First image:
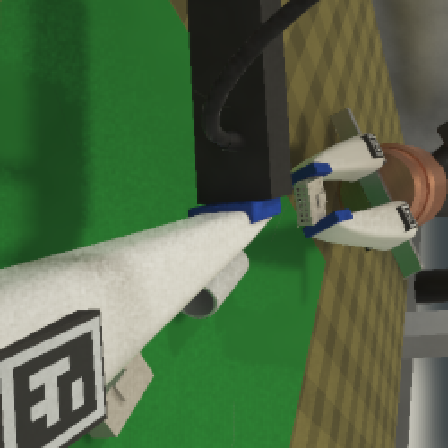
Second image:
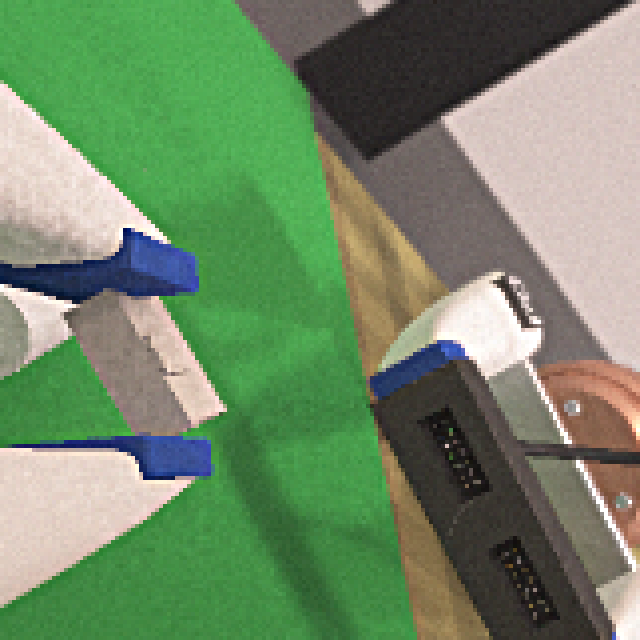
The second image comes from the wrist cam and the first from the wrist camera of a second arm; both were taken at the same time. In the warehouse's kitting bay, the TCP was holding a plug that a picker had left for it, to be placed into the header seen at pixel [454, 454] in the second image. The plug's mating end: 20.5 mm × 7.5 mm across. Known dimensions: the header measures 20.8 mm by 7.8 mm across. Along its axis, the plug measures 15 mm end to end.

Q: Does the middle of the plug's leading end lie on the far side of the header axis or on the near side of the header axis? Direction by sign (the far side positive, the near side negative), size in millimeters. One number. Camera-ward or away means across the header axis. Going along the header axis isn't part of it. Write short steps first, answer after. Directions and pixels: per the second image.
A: The second image: leading end at (171, 363), header at (454, 454)
The first image: leading end at (302, 205), header at (259, 141)
Let g be the gap along the axis, d the offset away from the second image's camera, and s the offset downward in the second image
s ≈ -22.1 mm
In the second image it looks 37.6 mm out along the axis: 0.27 g + 0.95 d + 0.16 s = 37.6
In the first image it looks 19.3 mm out along the axis: 0.44 g - 0.81 d - 0.4 s = 19.3
Solving: g = 67.9 mm, d = 24.0 mm
Answer: 24.0
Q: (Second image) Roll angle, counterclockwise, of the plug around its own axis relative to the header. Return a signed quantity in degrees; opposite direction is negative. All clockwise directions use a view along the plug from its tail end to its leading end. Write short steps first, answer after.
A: Across its leading end, its midline runs from (135, 304) to (205, 421)
Matched to the header, that would run from (135, 304) to (206, 421)
So it's rolled about 0°
Answer: 0
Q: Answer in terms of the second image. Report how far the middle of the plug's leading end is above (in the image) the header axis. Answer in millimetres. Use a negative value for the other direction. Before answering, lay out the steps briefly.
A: Leading end at (171, 363), header at (454, 454)
Gap along the axis ≈ 67.9 mm
Pushed straight in, it lands at (335, 365)
Its miss has a component of 101.3 px toward the top of the picture
Scale that way ≈ 4.59 px/mm
Offset = 101.3 / 4.59 = 22.1 mm
Answer: 22.1
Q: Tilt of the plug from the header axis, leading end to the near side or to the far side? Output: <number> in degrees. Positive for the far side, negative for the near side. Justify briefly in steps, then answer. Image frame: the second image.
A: If it were straight, the plug would be seen about 29° from end-on
It's seen about 22° from end-on
Its tail end leans 29 - 22 = 7° to the near side, so its leading end points to the far side
Answer: 7
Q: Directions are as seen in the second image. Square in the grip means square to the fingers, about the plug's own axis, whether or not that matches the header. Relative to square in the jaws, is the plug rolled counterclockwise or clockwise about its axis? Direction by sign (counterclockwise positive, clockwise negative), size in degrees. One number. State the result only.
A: 23
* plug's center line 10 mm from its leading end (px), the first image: (312, 199)
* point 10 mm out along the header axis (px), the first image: (273, 141)
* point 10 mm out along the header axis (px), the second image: (442, 458)
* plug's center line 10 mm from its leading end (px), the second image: (143, 368)
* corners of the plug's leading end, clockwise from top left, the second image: (114, 315), (156, 292), (226, 410), (184, 432)
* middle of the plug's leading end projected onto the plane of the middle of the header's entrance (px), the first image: (222, 231)
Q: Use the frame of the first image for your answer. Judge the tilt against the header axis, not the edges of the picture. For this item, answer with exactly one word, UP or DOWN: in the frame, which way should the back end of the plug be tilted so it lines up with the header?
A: DOWN
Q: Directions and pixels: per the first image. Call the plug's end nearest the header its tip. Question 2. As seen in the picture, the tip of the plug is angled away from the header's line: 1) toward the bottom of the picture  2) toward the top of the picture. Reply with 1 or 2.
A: 1
